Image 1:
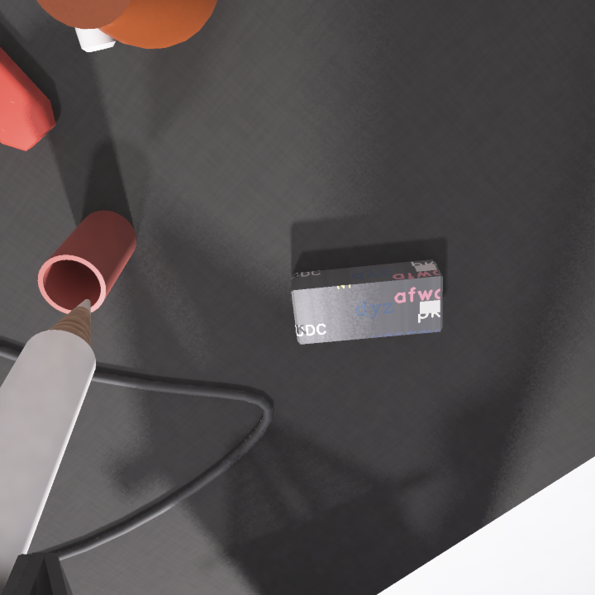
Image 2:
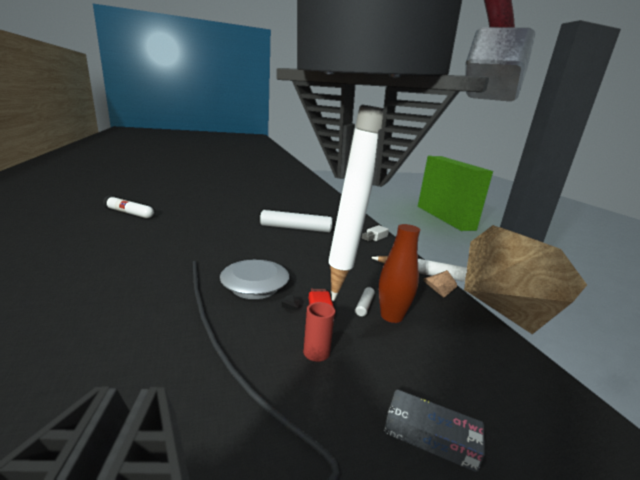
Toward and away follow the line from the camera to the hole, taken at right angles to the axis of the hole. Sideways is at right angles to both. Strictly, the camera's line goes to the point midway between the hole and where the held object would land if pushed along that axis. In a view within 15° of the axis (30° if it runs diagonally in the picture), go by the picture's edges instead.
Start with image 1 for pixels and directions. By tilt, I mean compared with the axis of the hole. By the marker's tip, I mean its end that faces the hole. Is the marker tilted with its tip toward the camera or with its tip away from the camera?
It's tilted 3° with its tip away from the camera.
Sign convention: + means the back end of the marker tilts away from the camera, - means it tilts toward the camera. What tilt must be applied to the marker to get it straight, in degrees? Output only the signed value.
+3
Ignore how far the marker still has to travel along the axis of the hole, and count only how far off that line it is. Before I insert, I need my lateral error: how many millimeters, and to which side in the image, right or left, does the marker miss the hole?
5.9 mm, right
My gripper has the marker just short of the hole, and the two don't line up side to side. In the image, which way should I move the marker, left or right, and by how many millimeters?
Left, 5.9 mm
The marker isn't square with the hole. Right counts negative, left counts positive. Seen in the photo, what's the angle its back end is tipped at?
-4°
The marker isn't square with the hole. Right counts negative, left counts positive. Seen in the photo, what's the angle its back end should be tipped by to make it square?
4°
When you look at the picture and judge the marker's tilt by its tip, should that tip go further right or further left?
The tip should go further right.
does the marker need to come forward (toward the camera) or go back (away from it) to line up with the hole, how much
back, 5.7 mm
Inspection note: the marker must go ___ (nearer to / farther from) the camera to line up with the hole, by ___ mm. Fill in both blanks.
Farther from, 5.7 mm
